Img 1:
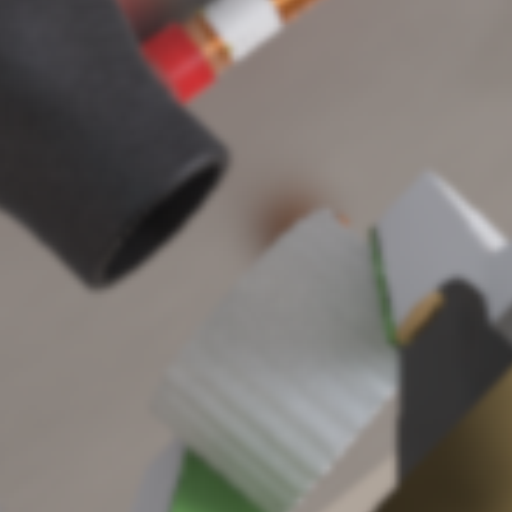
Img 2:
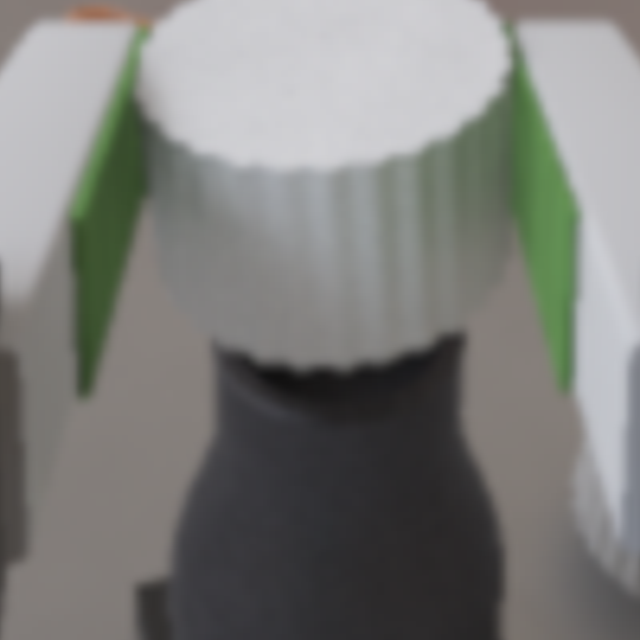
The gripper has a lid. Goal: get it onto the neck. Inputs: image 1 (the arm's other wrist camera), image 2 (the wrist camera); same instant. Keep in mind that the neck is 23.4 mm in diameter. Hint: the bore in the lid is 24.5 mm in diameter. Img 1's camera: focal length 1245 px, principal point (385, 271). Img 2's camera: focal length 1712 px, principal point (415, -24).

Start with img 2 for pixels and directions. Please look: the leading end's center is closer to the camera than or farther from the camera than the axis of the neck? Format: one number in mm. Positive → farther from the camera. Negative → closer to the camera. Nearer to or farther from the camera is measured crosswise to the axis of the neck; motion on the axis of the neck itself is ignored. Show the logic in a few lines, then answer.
Img 2: leading end at (336, 243), neck at (339, 330)
Img 1: leading end at (239, 310), neck at (163, 222)
Let g be the gap along the axis, d the offset away from img 2's camera, and s the offset to the right in img 2
s ≈ -0.3 mm
In img 2 it looks 7.2 mm out along the axis: 0.75 g + 0.67 d = 7.2
In img 1 it looks 13.0 mm out along the axis: 0.98 g + 0.2 d + 0.05 s = 13.0
Solving: g = 14.4 mm, d = -5.3 mm
Answer: -5.3
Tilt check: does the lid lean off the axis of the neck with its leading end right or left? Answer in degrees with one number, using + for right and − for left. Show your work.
Leading end at (336, 243)
10 mm back along its center line: (329, 148)
If it were straight, that would be at (337, 148)
The difference has a component of 8.1 px left
At about 12.15 px/mm, that's 8.1 / 12.15 = 0.7 mm
Its rear end leans asin(0.7 / 10) = 4° that way, so its leading end points right
Answer: 4
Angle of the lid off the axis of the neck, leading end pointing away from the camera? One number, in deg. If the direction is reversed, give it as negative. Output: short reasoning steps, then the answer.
Leading end at (336, 243)
10 mm back along its center line: (329, 148)
If it were straight, that would be at (337, 148)
The difference has a component of 0.2 px closer to the camera
At about 7.15 px/mm, that's 0.2 / 7.15 = 0.0 mm
Its rear end leans asin(0.0 / 10) = 0° that way
Answer: 0
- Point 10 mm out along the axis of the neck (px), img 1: (223, 281)
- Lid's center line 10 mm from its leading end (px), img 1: (306, 367)
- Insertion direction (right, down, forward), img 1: [-0.72, -0.69, 0.06]
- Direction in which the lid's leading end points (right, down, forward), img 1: [-0.76, -0.64, 0.07]
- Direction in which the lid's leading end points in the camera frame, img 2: [0.04, 0.86, 0.51]
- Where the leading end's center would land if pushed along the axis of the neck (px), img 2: (336, 370)
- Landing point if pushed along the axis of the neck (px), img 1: (149, 222)
